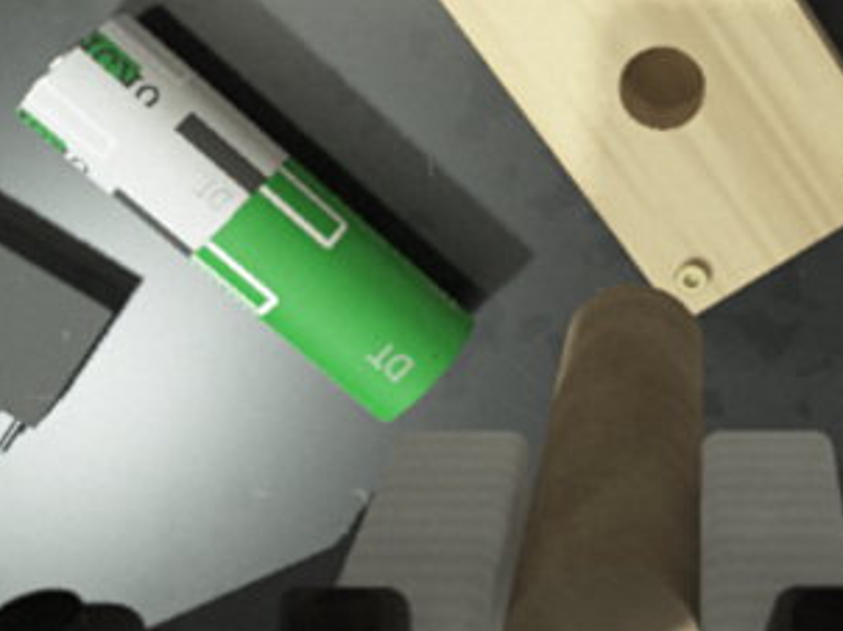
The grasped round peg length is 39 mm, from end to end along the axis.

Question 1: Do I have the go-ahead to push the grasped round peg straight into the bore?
Yes. It's lined up and straight, so slide it straight in.
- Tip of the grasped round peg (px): [634, 345]
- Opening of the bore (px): [662, 88]
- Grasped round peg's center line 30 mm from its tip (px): [611, 559]
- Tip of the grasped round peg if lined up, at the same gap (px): [633, 340]
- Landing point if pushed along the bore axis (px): [663, 91]
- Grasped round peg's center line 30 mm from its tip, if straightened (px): [611, 559]
